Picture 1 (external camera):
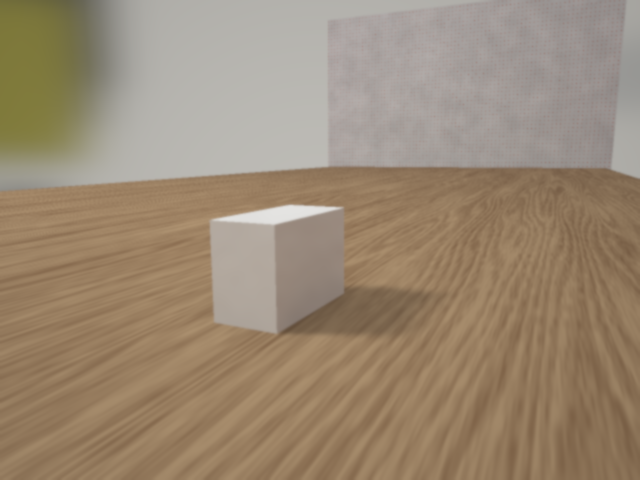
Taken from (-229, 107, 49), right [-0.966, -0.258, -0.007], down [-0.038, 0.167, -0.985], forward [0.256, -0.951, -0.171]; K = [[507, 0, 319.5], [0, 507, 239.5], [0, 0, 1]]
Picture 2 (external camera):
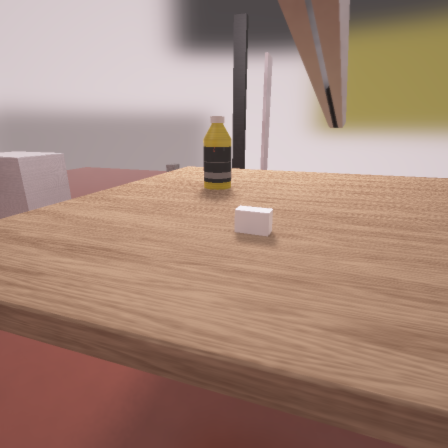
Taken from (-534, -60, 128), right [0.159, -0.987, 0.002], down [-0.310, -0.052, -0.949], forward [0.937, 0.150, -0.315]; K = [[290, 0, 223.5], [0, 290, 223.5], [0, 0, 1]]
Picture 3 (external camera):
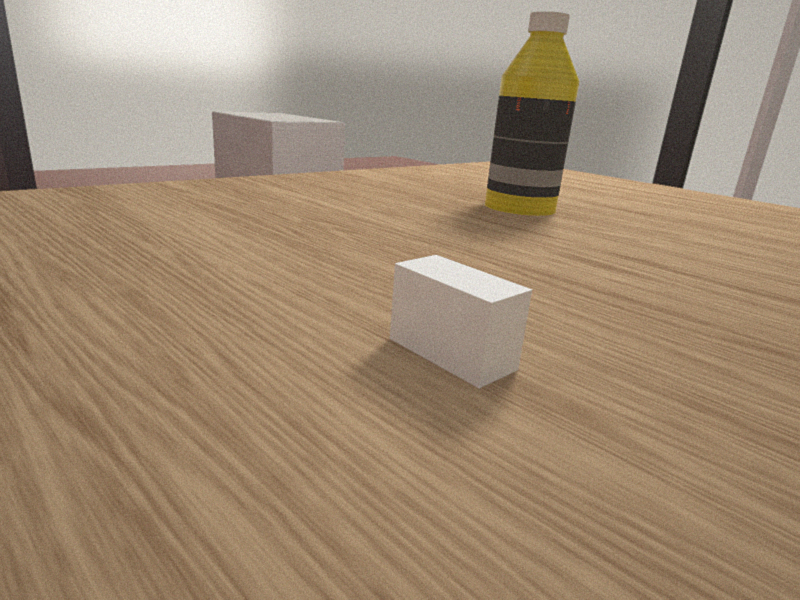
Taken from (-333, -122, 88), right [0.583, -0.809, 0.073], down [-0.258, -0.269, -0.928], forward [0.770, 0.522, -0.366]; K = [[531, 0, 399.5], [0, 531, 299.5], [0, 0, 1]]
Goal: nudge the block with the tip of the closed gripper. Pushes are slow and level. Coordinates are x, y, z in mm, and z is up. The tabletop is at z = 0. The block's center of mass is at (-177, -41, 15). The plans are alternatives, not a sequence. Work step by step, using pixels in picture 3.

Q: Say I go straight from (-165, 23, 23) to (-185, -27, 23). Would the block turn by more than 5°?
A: Center of mass: (455, 315)
Path: (343, 248) to (413, 289)
Looking along the push, its line passes 12 mm right of the center of mass.
Pushing on the right turns it counterclockwise.
Answer: Yes

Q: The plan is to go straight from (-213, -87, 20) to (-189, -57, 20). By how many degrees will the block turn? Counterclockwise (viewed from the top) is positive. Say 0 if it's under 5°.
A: Center of mass: (455, 315)
Path: (542, 387) to (480, 325)
The line of the push goes through the center of mass.
That leaves almost no lever to turn it.
Answer: 0

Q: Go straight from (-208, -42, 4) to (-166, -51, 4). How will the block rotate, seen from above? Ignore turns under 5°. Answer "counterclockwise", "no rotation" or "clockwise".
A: Center of mass: (455, 315)
Path: (406, 376) to (491, 343)
Looking along the push, its line passes 8 mm right of the center of mass.
Pushing on the right turns it counterclockwise.
Answer: counterclockwise

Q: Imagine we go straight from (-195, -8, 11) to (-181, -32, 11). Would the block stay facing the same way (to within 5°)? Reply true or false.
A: Center of mass: (455, 315)
Path: (351, 313) to (427, 322)
The line of the push goes through the center of mass.
The fingertip meets that side 50° from head-on, so it slides along it, and the force ends up left of the center of mass.
That turns it clockwise.
Answer: false
